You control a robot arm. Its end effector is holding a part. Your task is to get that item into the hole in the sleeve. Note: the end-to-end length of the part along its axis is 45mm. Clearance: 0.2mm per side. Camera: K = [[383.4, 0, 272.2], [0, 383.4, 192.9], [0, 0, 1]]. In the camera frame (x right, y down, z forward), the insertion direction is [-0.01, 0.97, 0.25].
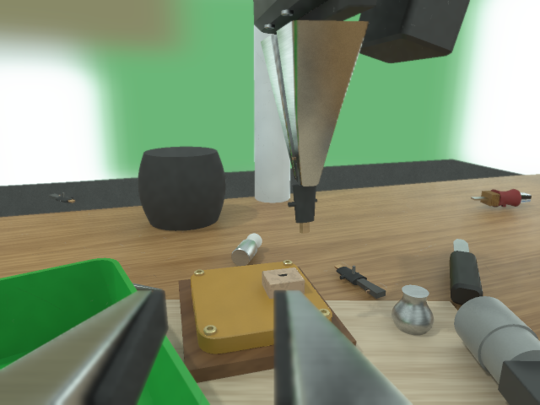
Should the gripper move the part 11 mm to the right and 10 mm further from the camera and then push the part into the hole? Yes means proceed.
No. That move goes the wrong way. Tilt the part's tail end 2° to the right, pivoting on its tip. Turn it 2° clockwise, as seen from its tail end. Move the part 11 mm to the left and 10 mm further from the camera. Then slide it straight in.

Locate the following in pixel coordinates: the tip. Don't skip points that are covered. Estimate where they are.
(305,232)

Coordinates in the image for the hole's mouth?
(283,275)

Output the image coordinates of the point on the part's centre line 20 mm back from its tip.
(304,194)

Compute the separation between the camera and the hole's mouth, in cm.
21.9 cm

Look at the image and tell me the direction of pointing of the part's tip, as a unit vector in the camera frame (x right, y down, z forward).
[0.03, 0.97, 0.23]

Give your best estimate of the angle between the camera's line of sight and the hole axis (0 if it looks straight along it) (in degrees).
63°

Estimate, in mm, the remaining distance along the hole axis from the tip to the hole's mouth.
29 mm

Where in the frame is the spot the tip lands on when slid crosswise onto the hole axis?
(283,225)

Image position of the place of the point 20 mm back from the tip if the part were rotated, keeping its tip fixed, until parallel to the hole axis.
(306,194)
